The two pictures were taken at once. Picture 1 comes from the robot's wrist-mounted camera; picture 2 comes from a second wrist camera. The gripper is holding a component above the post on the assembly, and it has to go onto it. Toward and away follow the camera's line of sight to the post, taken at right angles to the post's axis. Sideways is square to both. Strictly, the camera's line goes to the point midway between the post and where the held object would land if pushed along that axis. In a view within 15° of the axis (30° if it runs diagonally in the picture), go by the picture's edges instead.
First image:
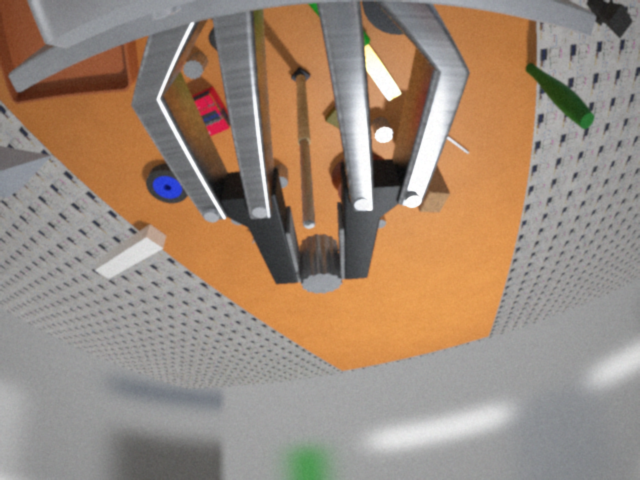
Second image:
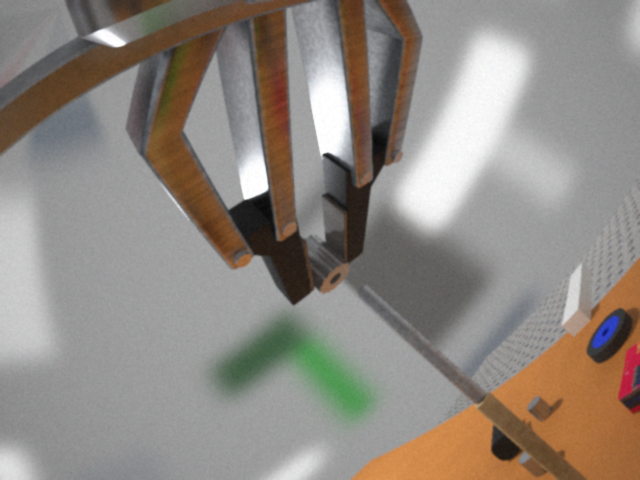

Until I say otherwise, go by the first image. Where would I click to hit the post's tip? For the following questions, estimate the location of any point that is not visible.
[309, 225]
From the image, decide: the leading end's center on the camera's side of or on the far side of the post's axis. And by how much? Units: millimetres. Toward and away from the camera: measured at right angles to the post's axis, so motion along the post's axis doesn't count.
far side, 1 mm
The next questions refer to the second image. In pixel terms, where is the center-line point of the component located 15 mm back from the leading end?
[311, 255]
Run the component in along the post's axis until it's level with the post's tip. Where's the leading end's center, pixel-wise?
[354, 296]
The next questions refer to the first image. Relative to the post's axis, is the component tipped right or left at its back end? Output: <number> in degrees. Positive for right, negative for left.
0
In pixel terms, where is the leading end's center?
[318, 245]
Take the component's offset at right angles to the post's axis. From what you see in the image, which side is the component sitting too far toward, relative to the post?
The right
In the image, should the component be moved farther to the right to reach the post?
No
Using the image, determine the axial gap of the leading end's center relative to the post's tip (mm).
11 mm
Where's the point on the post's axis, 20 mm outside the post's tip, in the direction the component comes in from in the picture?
[311, 262]
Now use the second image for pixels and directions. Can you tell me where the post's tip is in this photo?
[360, 289]
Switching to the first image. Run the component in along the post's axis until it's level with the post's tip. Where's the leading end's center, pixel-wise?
[317, 225]
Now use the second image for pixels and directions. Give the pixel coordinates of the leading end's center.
[335, 278]
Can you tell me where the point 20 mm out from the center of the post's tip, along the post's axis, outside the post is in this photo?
[326, 258]
